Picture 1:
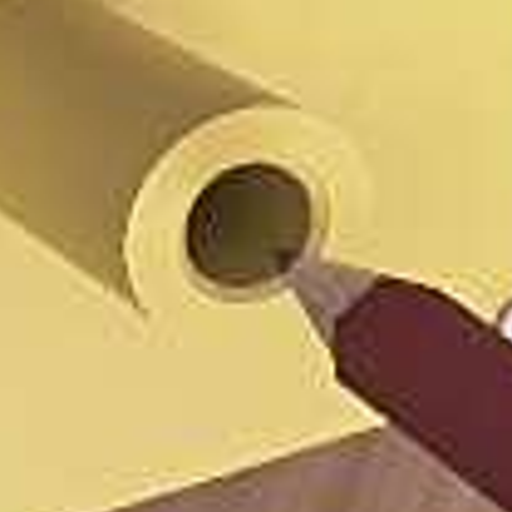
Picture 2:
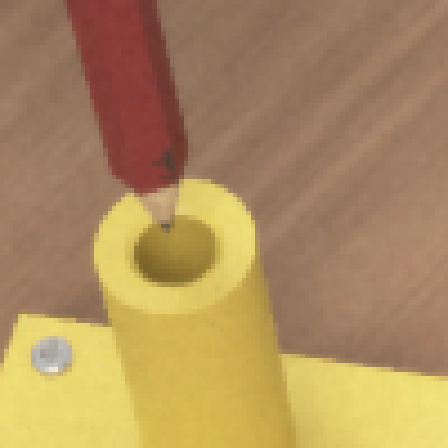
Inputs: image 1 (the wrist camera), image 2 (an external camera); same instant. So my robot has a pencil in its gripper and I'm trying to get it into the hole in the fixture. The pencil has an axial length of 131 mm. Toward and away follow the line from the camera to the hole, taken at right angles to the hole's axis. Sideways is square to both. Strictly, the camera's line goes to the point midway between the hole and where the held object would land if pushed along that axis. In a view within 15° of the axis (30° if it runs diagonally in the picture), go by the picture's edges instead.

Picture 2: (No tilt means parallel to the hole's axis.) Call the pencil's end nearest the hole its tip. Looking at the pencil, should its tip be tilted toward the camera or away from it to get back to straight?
toward

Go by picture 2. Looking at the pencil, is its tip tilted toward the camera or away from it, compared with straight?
away

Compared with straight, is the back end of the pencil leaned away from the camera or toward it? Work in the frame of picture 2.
Toward the camera
